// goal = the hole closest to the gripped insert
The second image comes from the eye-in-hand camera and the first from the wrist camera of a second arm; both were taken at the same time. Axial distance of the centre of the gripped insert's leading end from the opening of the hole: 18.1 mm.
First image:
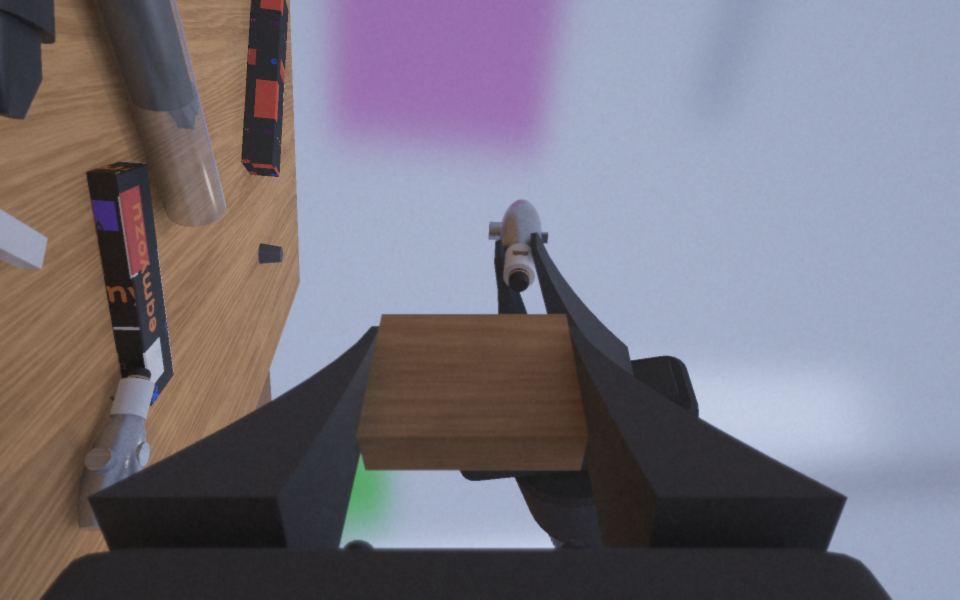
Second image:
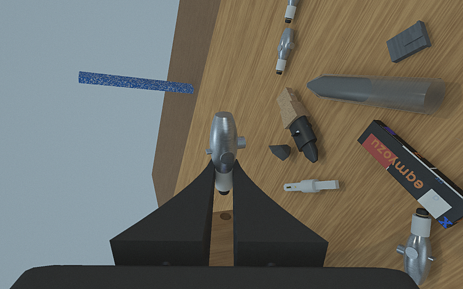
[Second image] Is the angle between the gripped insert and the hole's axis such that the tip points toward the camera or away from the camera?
away
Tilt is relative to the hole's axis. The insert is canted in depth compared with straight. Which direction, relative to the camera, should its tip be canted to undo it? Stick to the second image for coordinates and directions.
Toward the camera
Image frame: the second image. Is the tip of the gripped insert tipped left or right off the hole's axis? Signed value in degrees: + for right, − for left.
4
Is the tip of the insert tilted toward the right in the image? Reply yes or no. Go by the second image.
yes
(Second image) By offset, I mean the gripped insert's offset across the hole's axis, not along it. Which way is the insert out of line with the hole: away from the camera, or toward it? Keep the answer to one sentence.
It is out of line away from the camera.
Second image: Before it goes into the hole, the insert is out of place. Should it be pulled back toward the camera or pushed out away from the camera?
Pulled back
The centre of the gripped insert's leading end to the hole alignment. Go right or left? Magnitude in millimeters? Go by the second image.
right, 2.5 mm
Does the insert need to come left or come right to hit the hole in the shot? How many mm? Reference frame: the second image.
Right, 2.5 mm
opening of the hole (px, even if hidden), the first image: (516, 326)
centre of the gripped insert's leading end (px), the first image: (518, 285)
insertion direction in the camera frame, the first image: [0.00, 0.66, -0.75]
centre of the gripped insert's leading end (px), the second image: (224, 192)
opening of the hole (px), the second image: (225, 216)
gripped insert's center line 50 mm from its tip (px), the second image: (223, 126)
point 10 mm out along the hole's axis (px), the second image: (226, 204)
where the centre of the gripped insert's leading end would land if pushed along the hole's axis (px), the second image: (222, 213)
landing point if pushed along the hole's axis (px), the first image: (521, 319)
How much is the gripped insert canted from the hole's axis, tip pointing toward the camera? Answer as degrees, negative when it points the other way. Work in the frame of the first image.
4
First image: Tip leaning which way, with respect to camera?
Toward the camera.
